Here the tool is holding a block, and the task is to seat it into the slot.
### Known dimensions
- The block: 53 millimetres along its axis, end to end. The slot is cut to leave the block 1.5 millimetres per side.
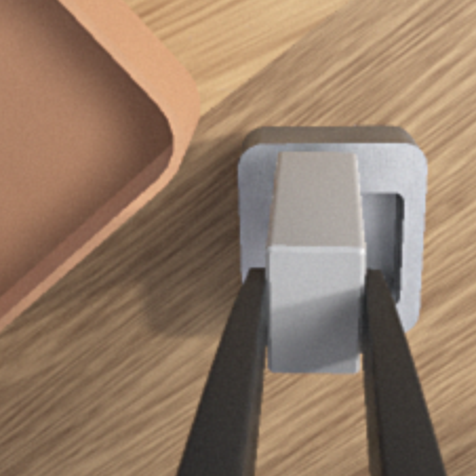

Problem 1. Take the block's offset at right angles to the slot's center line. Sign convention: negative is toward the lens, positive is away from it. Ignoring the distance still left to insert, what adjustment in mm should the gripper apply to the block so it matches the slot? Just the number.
22.0
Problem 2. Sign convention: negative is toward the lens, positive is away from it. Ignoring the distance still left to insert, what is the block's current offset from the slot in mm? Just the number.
-22.0
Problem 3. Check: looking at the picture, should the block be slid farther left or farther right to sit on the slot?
Farther right
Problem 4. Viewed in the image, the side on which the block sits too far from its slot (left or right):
Left
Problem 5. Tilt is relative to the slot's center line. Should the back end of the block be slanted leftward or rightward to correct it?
It should be slanted rightward.
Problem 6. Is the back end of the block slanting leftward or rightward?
It slants leftward.
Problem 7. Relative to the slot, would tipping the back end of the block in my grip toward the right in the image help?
Yes
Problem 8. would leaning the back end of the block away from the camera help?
no
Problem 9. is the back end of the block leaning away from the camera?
yes
